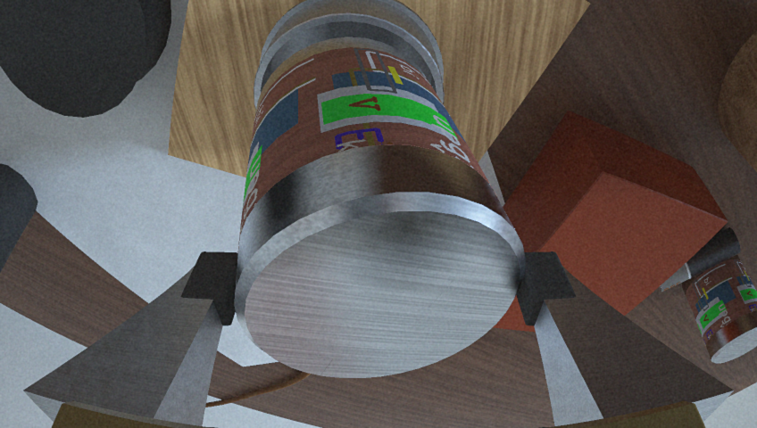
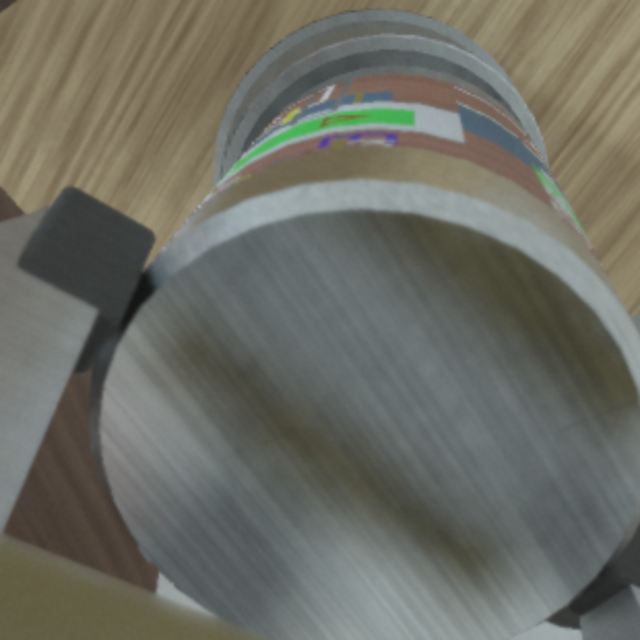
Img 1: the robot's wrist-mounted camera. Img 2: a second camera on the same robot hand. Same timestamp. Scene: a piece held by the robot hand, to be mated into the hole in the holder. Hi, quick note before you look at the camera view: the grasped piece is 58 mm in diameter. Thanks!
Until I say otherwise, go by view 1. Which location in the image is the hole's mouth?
[347, 104]
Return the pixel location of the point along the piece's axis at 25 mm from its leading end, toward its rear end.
[355, 165]
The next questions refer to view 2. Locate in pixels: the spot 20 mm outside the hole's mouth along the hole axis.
[402, 247]
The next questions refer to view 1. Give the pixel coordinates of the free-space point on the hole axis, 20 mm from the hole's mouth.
[344, 138]
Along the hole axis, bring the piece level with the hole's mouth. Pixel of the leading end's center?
[347, 104]
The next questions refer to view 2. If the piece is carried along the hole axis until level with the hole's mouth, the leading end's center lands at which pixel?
[388, 206]
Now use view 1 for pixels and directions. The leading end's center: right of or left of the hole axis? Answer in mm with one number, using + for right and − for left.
0.0
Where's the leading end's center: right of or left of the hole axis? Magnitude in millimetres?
0.0 mm
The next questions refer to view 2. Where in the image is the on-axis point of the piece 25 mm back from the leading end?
[389, 276]
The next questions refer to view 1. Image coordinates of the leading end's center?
[346, 120]
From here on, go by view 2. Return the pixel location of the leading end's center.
[395, 224]
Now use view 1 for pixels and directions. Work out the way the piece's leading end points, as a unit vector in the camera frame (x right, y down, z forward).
[-0.16, -0.67, 0.73]
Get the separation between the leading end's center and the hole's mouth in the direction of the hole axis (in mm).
9.5
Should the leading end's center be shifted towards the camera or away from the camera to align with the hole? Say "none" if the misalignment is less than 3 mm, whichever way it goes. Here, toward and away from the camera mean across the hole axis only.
none
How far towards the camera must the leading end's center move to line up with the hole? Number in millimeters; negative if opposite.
0.2
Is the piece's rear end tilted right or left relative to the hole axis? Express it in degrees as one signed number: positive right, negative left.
9
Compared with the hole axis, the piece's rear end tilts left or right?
Right
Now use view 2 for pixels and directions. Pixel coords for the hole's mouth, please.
[387, 207]
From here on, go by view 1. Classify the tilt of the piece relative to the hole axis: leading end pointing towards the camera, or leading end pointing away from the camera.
Away
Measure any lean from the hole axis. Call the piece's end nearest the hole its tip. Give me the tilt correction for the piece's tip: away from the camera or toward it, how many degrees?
Toward the camera, 5°
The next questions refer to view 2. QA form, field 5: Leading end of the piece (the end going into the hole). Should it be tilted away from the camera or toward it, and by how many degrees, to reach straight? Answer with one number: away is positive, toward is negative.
-6°
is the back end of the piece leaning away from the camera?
no
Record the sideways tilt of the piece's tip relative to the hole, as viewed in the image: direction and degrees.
Right, 8°
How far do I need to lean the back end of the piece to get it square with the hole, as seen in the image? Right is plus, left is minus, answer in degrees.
8°
